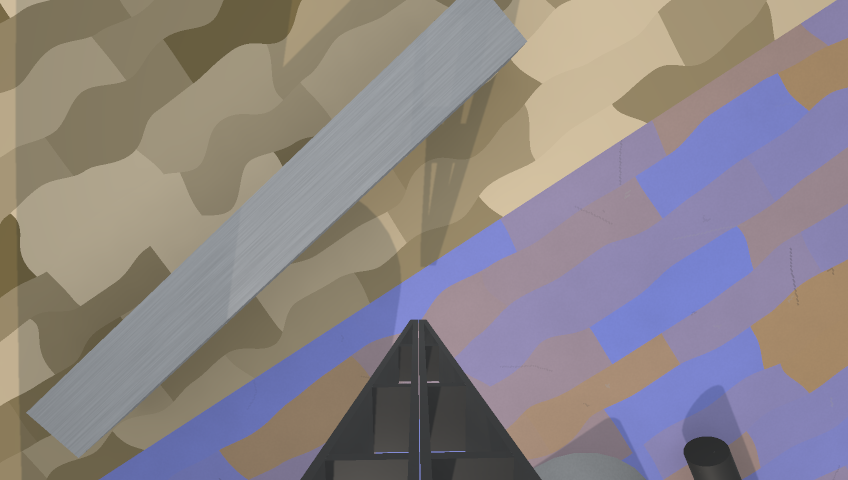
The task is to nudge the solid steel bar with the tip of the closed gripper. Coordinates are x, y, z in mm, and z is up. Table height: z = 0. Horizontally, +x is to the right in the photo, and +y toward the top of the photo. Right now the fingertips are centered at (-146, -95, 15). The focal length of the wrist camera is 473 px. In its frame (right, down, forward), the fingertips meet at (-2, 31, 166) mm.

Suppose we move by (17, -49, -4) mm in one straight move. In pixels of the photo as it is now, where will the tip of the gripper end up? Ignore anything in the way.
(464, 448)

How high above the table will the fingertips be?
12 mm

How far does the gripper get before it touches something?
All the way

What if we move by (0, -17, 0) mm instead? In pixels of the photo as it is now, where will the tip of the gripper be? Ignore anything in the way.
(418, 373)

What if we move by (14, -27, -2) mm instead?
(457, 397)
